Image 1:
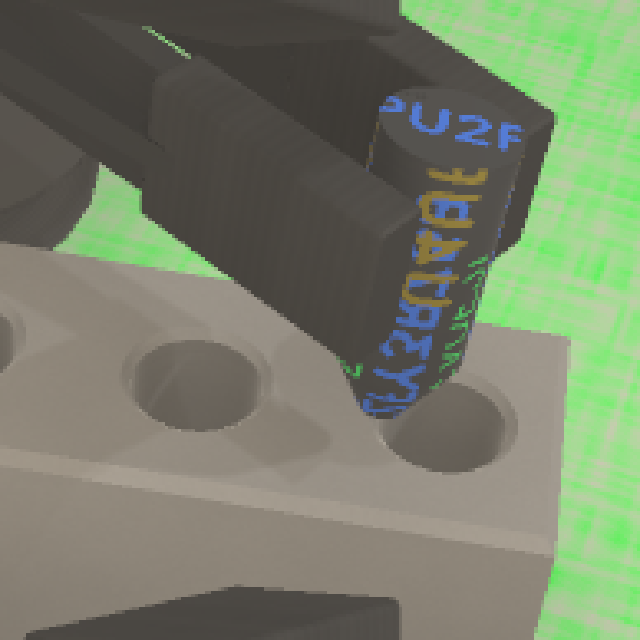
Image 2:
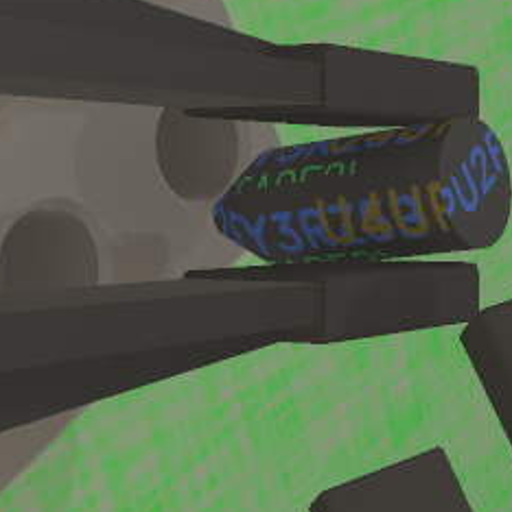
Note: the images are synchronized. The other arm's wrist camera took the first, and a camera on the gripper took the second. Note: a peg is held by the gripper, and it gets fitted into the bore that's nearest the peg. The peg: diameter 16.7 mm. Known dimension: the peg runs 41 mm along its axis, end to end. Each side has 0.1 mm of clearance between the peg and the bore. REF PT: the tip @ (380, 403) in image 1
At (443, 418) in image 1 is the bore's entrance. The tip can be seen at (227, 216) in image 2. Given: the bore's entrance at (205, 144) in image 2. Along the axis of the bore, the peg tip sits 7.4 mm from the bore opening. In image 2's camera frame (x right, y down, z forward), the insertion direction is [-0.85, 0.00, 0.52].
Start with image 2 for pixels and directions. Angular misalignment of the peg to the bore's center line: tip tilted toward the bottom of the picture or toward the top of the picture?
down
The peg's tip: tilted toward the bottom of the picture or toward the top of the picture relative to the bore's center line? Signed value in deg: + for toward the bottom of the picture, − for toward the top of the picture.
6
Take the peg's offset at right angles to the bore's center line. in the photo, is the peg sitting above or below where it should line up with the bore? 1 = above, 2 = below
2
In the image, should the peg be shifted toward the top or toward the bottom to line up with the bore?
Toward the top
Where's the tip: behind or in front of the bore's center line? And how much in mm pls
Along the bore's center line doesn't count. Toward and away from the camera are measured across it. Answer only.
in front, 3.5 mm
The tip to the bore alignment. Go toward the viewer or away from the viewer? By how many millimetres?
away, 3.5 mm
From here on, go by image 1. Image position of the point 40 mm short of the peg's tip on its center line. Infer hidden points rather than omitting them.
(450, 135)
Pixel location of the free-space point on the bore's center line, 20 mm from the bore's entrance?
(465, 303)
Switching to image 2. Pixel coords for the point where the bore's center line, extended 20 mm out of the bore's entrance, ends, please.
(314, 141)
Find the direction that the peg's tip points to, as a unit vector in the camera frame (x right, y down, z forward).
[-0.85, 0.11, 0.51]
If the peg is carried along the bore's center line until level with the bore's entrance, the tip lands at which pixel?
(188, 216)
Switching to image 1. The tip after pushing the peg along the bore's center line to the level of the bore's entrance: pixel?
(373, 445)
